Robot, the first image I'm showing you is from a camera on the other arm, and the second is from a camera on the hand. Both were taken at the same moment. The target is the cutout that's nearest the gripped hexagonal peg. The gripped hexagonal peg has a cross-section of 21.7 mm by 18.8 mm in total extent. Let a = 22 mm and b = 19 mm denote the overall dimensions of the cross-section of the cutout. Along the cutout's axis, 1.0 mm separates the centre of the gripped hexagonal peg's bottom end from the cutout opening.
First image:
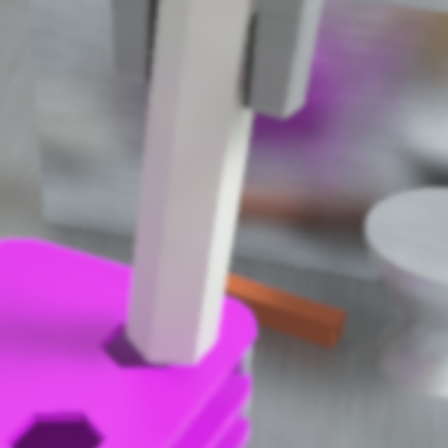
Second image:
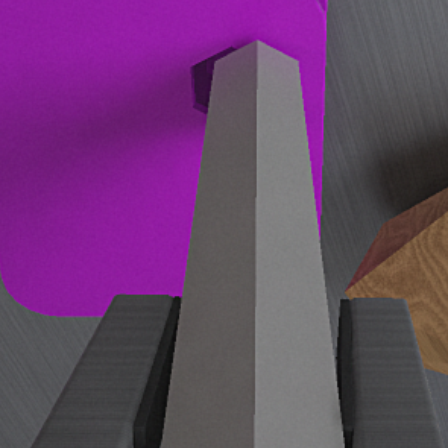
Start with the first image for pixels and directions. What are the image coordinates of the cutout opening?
(143, 344)
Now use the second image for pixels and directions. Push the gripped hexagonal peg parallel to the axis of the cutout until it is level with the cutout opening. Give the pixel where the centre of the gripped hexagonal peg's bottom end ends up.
(257, 77)
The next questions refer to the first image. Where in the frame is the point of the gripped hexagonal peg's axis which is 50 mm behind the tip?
(193, 164)
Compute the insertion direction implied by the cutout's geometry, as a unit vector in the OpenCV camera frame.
[-0.05, 0.82, 0.57]
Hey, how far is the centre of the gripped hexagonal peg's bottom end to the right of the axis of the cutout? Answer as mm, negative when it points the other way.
6.5
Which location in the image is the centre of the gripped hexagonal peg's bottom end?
(170, 341)
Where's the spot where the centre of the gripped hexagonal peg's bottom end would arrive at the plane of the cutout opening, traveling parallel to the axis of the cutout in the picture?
(170, 344)
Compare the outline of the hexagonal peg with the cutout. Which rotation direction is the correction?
Counterclockwise
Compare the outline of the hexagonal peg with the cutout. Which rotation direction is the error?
Clockwise
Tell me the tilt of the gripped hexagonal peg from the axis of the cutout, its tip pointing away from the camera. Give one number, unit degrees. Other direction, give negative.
3
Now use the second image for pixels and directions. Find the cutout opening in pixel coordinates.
(232, 88)
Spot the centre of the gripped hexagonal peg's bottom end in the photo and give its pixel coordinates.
(256, 79)
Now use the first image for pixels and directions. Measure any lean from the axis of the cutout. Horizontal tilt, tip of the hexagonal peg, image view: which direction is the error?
Left
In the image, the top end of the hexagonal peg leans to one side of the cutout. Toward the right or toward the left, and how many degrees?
Toward the right, 5°
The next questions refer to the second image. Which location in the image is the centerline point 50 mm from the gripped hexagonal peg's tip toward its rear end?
(255, 229)
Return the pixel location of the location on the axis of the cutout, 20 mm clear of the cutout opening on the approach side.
(218, 136)
